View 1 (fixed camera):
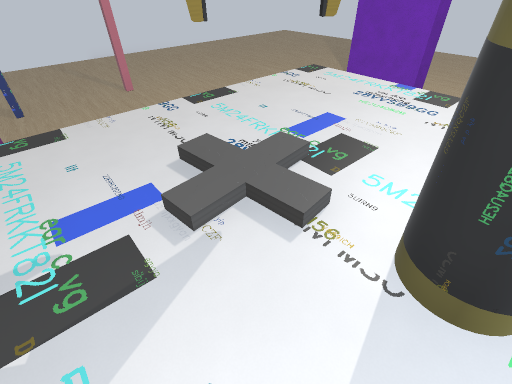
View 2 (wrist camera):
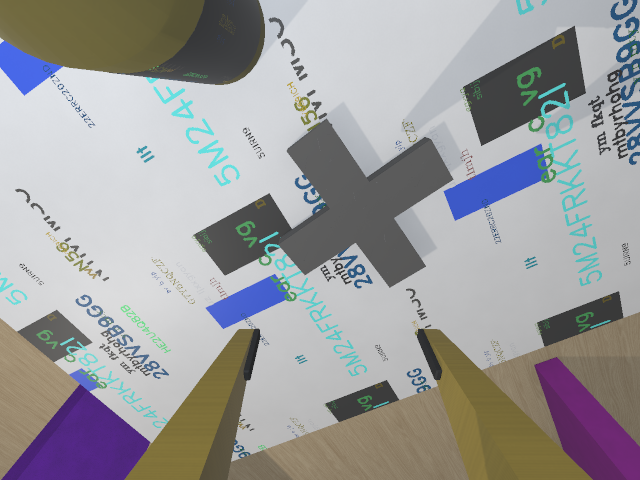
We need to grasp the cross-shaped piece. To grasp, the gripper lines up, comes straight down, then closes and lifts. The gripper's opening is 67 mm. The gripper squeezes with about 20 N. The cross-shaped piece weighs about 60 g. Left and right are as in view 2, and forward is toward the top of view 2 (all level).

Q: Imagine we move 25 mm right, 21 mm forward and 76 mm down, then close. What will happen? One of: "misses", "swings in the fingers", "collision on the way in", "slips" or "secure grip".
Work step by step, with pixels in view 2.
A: Open fingertips: [317, 221] and [425, 222]
Their height above the table: 17 mm
Way in: clear.
Between the pads: nothing. They close 6 mm short of it.
Answer: misses

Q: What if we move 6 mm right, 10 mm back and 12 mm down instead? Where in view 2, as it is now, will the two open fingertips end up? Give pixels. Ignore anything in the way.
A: [278, 331] and [419, 331]
